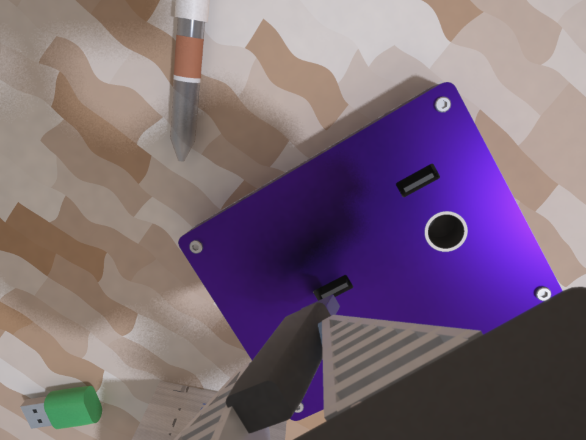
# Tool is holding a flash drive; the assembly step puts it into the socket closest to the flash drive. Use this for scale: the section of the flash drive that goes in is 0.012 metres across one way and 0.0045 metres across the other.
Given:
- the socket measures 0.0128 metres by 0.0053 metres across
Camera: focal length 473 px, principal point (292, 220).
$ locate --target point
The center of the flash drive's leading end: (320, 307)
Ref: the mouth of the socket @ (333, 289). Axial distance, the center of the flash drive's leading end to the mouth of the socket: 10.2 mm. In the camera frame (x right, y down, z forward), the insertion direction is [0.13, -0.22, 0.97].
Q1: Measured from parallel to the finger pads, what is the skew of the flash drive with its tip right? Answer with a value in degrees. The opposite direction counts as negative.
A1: 17

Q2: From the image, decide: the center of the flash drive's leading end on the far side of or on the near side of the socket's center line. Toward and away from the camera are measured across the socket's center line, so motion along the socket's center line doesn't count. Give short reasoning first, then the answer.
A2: Tip at (320, 307), socket at (333, 289)
Gap along the axis ≈ 10.2 mm
Pushed straight in, it lands at (322, 295)
Its miss has a component of 7.4 px to the far side
Scale that way ≈ 2.85 px/mm
Offset = 7.4 / 2.85 = 2.6 mm
=> far side

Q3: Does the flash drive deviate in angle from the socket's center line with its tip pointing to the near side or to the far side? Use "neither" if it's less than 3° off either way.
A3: neither

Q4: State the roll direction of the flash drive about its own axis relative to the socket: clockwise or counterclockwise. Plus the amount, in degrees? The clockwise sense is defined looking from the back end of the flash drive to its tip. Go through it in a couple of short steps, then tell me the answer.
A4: Across its tip, its midline runs from (316, 301) to (323, 313)
Matched to the socket, that would run from (316, 301) to (323, 313)
So it's rolled about 0°
=> 0°

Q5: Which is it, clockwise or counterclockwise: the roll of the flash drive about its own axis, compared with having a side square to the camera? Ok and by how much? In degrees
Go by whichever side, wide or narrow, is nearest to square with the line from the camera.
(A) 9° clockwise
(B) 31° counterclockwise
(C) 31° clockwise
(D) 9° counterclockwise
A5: C

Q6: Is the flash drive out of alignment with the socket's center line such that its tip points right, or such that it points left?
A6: right

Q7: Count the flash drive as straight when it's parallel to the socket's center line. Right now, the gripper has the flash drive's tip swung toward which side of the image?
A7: Right
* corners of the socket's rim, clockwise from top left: (312, 291), (346, 274), (354, 287), (320, 304)
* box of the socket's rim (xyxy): [312, 274, 354, 304]
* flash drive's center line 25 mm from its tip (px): (297, 344)
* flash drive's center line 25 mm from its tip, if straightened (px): (313, 346)
